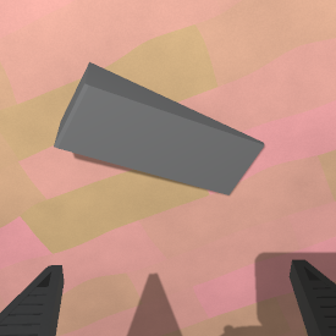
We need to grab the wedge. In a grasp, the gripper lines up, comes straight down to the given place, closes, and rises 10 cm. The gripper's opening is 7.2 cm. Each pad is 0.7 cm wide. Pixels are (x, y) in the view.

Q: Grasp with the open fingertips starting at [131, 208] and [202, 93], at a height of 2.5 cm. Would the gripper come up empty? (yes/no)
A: yes
